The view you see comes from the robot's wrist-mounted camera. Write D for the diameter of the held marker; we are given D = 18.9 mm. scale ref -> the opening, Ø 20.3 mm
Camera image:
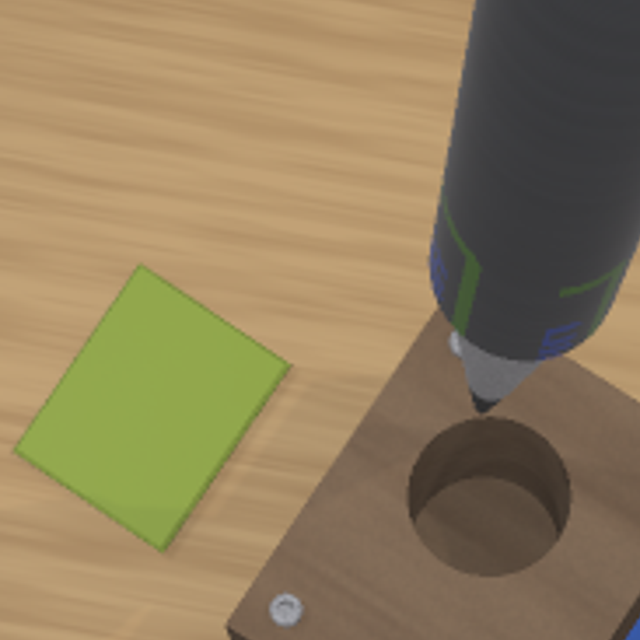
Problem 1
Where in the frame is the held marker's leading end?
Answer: (482, 406)
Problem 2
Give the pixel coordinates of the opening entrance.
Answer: (489, 496)
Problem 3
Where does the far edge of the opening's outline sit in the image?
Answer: (495, 417)
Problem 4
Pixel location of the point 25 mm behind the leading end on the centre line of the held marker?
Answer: (507, 322)
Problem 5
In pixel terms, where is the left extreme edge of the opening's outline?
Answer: (407, 490)
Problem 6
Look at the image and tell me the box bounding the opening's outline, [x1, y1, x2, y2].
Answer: [407, 417, 570, 576]
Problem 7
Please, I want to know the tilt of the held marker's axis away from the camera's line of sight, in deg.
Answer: 21
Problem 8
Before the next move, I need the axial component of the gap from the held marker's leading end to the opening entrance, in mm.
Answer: 8
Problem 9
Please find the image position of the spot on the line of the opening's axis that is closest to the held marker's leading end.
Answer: (491, 472)
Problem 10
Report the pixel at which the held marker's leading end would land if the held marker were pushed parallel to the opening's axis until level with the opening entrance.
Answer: (480, 432)
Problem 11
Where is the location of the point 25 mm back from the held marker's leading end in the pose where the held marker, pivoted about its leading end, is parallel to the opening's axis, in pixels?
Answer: (489, 310)
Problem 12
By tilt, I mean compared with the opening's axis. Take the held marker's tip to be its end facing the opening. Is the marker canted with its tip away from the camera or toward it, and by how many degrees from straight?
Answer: Tip away from the camera, 3°
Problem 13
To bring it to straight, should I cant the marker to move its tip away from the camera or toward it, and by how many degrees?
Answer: Tip toward the camera, 3°
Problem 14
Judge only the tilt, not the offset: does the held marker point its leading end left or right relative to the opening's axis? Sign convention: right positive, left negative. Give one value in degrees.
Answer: -5
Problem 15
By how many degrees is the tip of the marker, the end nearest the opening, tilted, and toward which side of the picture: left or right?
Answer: 5° to the left
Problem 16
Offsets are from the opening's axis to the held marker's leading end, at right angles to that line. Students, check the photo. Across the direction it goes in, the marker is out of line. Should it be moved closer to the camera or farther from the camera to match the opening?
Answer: Closer
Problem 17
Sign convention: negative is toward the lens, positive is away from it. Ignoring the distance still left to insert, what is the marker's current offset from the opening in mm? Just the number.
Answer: 8
